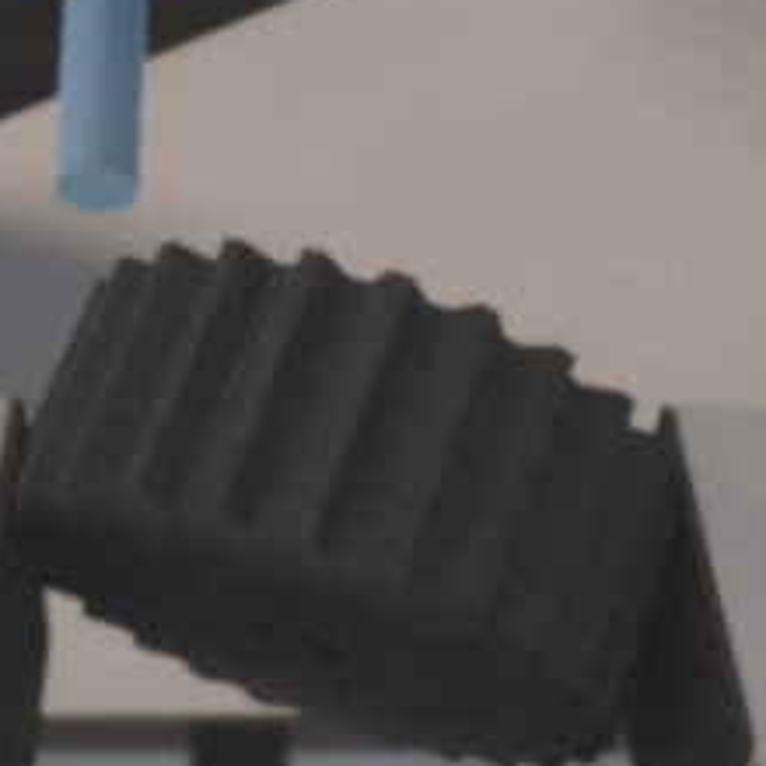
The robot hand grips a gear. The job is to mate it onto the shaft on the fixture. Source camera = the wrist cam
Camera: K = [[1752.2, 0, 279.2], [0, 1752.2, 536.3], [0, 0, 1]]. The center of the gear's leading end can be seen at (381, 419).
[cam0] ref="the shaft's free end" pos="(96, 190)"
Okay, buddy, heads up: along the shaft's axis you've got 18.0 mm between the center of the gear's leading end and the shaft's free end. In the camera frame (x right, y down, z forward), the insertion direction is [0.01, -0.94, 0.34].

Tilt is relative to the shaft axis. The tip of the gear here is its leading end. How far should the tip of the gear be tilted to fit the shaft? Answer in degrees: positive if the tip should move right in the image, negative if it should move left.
-20.1°
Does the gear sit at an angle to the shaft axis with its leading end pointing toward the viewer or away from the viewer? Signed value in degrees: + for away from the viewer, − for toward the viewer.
-1.3
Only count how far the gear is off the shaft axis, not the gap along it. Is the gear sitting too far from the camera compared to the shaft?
No
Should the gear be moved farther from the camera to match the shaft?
Yes
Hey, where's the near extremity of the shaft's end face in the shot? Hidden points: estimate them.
(93, 167)
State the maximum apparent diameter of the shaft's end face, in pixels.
84 px
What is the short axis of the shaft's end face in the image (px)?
43 px
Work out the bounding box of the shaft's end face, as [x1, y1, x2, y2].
[54, 167, 138, 211]
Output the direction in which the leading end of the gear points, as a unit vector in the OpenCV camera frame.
[0.35, -0.88, 0.31]
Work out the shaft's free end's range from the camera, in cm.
12.5 cm
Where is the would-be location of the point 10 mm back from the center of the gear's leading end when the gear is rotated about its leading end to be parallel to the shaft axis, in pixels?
(383, 565)
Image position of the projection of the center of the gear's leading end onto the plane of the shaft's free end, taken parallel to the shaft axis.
(378, 177)
